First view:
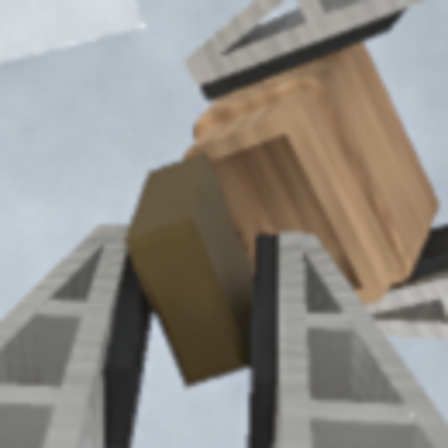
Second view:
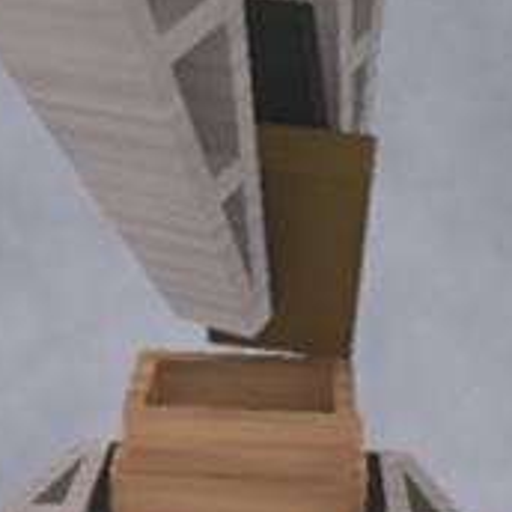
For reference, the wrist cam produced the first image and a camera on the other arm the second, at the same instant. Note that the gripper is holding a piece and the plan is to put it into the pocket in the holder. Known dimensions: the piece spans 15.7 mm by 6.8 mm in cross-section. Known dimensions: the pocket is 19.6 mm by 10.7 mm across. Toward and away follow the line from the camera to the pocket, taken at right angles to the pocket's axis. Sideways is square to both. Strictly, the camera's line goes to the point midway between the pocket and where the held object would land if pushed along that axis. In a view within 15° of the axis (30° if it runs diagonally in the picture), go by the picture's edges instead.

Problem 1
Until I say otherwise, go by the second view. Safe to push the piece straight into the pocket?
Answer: No. Swing the piece's rear end 20° further from the camera, pivoting on its tip. Twist it 6° anticlockwise, as seen from its rear end. Shift the piece 4.2 mm to the left and 7.5 mm nearer to the camera. Then slide it straight in.
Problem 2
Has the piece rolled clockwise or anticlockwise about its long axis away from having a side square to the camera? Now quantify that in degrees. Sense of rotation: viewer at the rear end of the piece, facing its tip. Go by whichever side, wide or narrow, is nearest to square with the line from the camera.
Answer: 6° clockwise
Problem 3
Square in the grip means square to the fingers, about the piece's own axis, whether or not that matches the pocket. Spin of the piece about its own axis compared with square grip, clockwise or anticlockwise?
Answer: anticlockwise
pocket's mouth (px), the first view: [283, 225]
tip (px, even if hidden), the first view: [203, 223]
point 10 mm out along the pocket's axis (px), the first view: [255, 267]
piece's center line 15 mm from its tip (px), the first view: [195, 269]
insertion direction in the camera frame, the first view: [0.35, -0.41, 0.84]
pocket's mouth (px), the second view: [242, 384]
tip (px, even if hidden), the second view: [282, 335]
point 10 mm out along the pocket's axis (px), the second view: [244, 298]
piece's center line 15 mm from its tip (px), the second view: [287, 230]
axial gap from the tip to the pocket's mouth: 2.3 mm
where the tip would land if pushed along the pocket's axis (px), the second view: [282, 354]
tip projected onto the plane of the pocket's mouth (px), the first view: [210, 214]
